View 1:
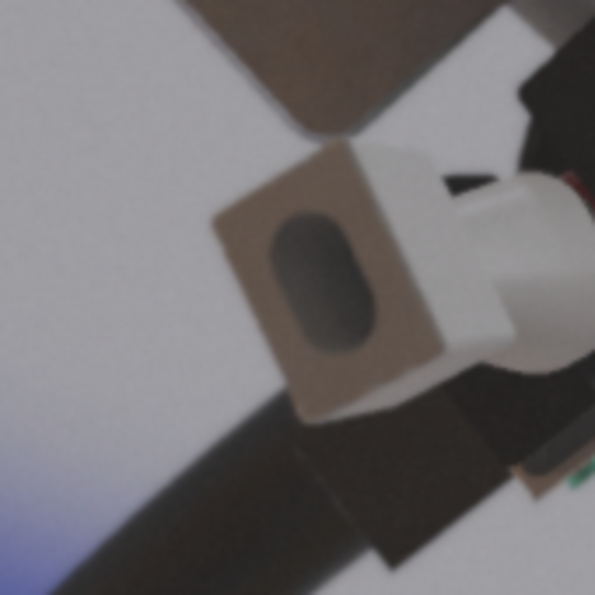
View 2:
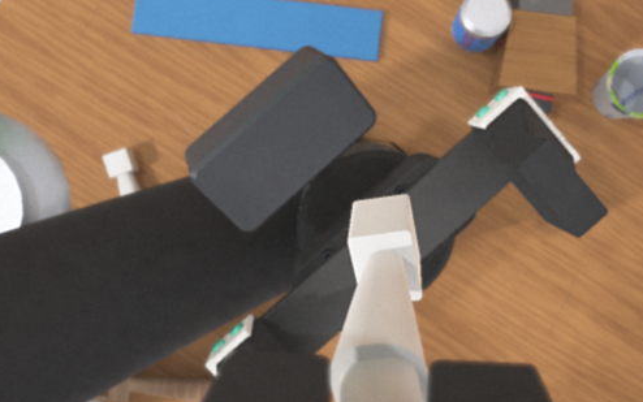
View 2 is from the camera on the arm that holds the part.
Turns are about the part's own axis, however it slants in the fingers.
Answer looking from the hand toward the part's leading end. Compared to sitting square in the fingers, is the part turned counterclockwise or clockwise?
counterclockwise
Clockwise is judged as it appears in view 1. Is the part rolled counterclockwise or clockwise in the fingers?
clockwise
